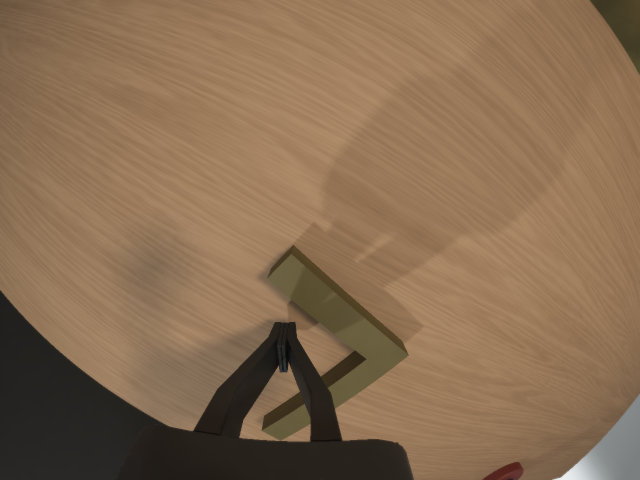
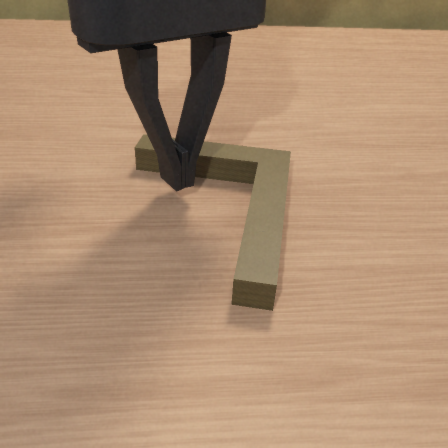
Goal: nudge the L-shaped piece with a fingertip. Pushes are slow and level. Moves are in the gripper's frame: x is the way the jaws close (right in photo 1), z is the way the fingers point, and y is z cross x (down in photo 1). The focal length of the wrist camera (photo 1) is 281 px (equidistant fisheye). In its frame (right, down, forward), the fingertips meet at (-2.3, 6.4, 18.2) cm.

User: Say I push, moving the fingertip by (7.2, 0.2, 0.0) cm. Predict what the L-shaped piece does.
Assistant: It slides, and turns clockwise by about 30° (seen from above).

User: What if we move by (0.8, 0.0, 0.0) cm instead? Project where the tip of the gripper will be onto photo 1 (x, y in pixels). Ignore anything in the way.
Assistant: (297, 335)

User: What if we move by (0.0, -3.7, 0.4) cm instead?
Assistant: (283, 283)
